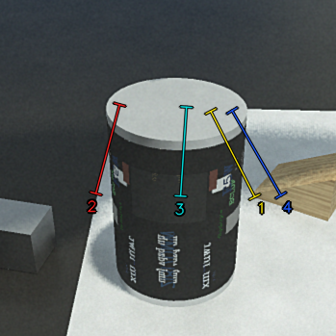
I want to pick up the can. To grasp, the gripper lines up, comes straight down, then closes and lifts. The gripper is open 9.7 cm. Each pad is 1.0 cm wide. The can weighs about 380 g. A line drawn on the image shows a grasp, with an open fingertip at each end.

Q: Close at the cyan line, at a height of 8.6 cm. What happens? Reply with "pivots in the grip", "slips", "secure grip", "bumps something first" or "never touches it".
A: secure grip
